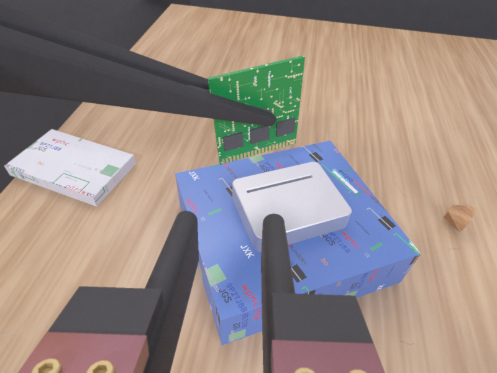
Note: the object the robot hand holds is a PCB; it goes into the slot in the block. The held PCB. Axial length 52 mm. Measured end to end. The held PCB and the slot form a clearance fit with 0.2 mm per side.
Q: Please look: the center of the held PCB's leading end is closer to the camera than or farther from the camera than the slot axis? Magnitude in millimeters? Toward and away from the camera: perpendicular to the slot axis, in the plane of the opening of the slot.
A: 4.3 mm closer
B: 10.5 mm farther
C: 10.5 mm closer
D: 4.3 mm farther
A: C
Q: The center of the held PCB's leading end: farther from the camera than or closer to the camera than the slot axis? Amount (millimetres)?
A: 10.5 mm closer
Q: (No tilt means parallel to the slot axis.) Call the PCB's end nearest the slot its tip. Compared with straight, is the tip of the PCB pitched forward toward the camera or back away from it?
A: The tip is pitched back away from the camera.
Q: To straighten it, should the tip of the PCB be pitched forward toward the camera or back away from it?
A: The tip should be pitched forward toward the camera.
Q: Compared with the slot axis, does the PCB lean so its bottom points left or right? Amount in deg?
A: 3.3 degrees right
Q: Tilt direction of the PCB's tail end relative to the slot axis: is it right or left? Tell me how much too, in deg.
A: 3.3 degrees left
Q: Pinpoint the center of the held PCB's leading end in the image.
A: [258, 153]
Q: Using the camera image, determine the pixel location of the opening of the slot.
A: [280, 183]
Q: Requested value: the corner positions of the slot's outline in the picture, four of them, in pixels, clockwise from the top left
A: [246, 189], [311, 174], [312, 176], [247, 192]
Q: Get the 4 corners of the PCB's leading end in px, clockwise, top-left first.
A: [219, 162], [294, 141], [295, 143], [220, 165]
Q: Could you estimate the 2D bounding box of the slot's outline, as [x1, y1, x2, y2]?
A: [246, 174, 312, 192]
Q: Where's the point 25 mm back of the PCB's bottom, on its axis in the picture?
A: [257, 117]
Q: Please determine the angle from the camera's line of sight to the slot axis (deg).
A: 44.6
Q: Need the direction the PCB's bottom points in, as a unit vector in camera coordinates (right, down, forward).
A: [0.03, 0.62, 0.79]
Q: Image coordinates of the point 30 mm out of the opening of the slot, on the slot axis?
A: [286, 145]
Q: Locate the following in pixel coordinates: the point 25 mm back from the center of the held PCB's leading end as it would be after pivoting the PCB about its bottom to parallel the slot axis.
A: [261, 114]
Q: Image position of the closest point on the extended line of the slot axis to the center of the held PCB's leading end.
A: [286, 143]
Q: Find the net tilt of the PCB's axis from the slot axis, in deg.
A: 6.7
